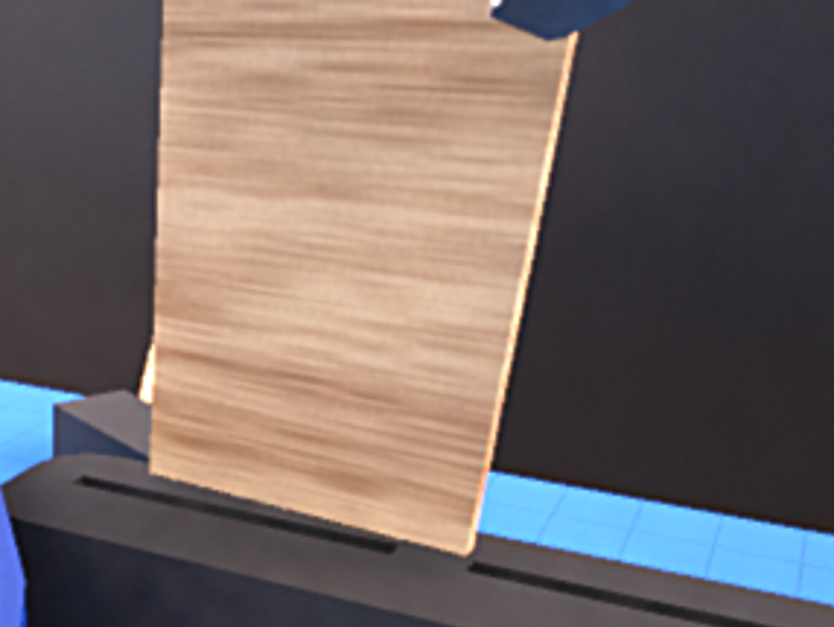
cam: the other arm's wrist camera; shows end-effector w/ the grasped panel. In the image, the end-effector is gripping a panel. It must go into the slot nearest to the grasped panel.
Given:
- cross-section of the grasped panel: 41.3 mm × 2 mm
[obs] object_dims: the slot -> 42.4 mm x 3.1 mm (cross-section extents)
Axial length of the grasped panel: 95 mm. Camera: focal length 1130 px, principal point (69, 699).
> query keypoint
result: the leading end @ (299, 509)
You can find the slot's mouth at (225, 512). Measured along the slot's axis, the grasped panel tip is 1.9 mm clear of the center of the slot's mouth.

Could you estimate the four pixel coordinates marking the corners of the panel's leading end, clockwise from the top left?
(149, 473), (158, 469), (472, 550), (465, 557)
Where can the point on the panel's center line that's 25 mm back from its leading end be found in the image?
(322, 292)
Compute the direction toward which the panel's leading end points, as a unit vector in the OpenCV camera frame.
[0.01, 0.84, 0.55]
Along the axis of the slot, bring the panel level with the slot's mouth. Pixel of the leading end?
(297, 524)
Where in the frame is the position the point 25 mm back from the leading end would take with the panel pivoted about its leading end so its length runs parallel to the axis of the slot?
(324, 291)
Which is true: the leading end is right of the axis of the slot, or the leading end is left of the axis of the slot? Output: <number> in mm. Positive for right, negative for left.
8.7
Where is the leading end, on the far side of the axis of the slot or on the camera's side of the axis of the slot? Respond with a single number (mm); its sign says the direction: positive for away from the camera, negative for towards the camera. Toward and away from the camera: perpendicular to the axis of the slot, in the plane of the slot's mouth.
-2.2
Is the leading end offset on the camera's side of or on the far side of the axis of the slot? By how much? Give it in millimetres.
2.2 mm to the camera's side
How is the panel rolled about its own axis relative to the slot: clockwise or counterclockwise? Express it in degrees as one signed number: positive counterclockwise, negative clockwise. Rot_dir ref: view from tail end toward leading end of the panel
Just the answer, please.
-6
